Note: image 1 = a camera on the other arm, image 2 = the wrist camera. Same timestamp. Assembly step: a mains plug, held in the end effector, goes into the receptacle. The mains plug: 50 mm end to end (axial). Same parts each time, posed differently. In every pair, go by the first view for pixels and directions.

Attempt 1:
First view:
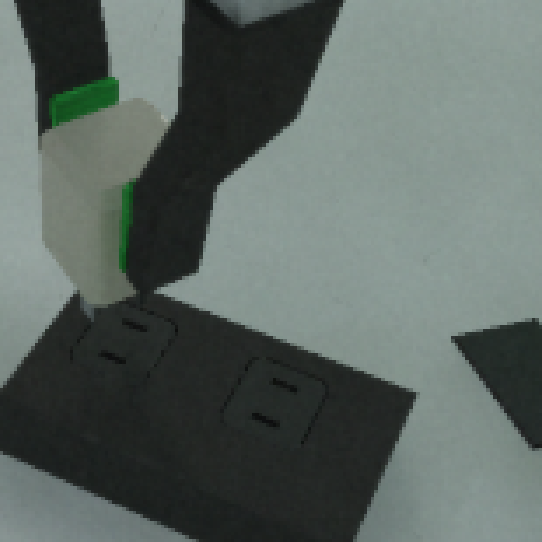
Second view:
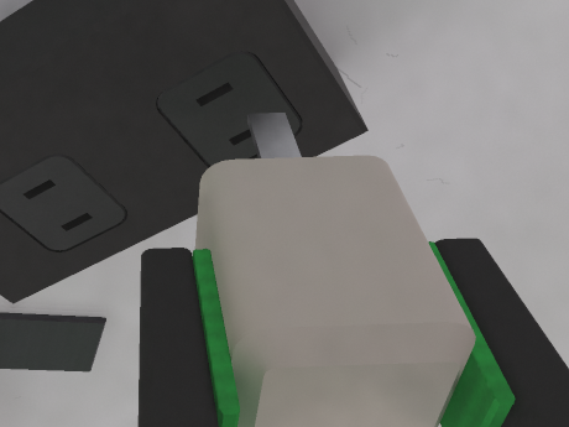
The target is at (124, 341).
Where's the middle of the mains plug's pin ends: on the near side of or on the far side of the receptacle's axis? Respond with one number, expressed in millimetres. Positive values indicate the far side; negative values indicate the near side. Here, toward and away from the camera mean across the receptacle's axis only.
1
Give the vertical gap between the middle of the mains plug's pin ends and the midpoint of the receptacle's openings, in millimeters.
10

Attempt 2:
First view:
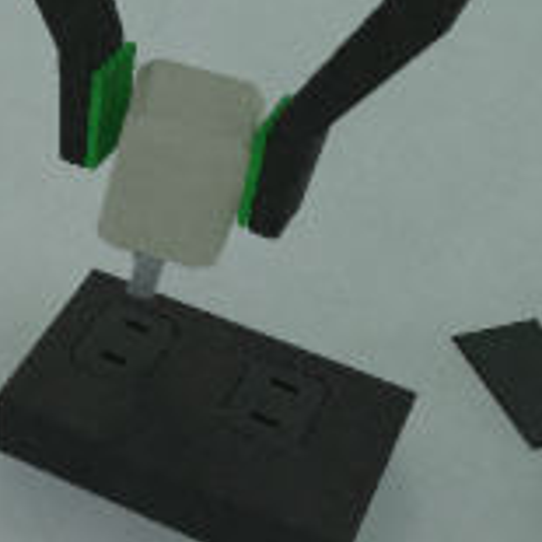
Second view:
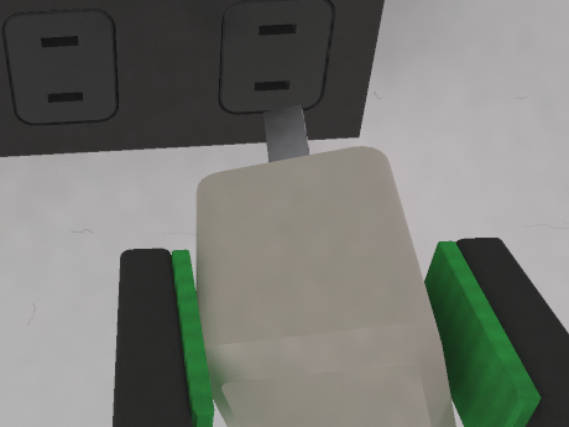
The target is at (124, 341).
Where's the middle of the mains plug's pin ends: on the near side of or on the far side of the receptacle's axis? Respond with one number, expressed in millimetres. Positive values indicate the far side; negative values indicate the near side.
4
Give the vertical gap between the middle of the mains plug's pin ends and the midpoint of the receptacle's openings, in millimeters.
18

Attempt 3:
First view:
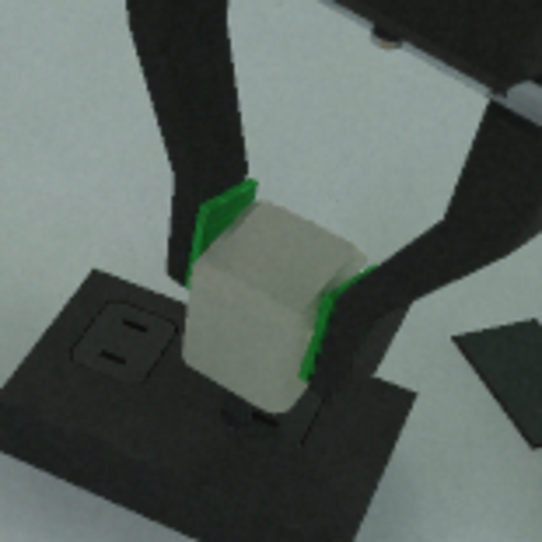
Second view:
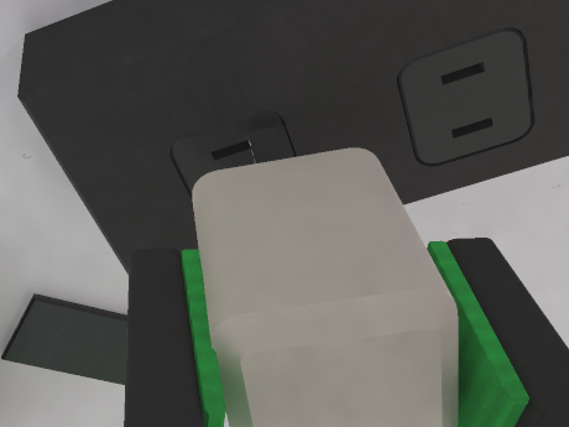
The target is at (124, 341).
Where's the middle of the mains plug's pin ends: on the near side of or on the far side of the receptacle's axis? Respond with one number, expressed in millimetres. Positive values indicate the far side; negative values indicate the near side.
-12
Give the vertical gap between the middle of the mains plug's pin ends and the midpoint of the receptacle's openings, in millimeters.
2

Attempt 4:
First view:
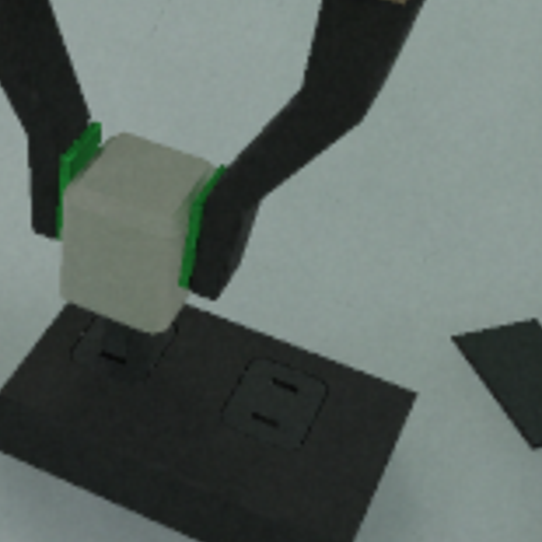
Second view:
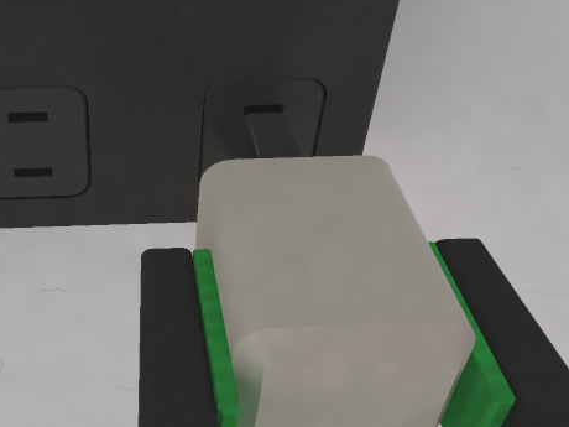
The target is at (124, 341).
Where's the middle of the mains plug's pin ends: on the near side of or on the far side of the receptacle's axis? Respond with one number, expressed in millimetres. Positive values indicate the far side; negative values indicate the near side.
0
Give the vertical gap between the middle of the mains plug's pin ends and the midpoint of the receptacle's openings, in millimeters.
1

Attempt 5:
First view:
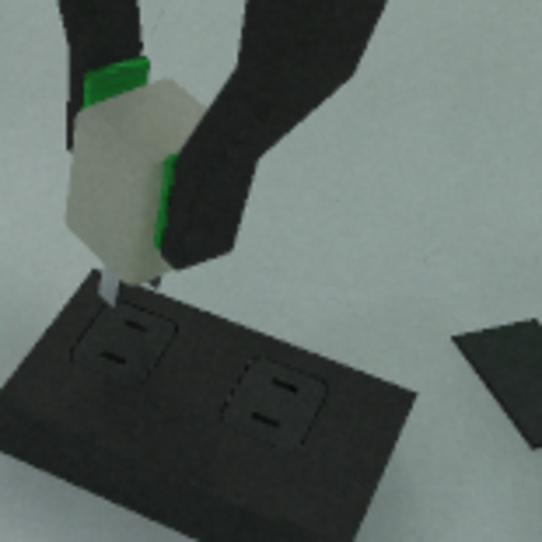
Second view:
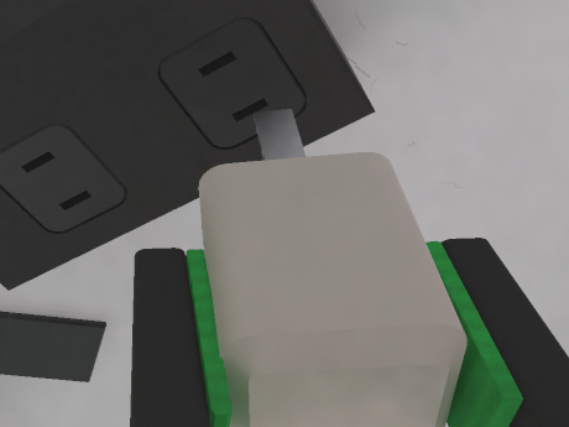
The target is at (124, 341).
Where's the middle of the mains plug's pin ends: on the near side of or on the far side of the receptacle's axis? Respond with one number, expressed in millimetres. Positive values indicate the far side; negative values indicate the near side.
6
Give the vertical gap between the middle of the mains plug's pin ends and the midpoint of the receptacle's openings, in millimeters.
12
